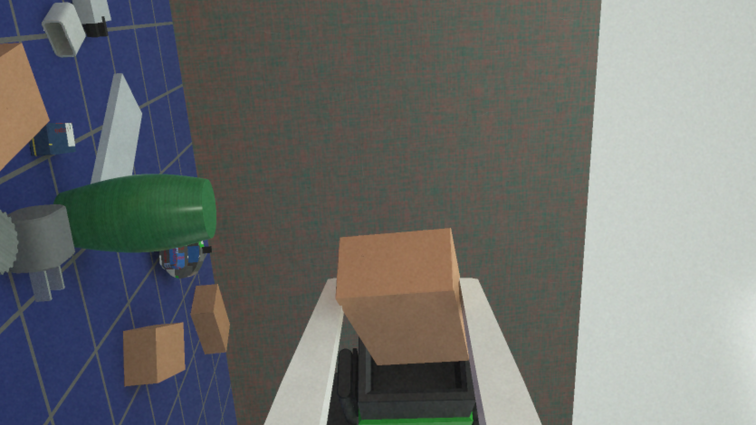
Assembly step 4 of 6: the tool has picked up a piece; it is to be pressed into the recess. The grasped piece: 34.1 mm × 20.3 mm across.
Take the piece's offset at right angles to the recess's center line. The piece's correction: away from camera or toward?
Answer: Toward the camera.
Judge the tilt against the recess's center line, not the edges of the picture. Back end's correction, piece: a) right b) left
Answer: a
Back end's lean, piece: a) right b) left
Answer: b
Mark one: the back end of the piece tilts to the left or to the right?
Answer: left
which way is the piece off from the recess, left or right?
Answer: right
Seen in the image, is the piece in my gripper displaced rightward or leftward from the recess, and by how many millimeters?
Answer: Rightward, 2 mm
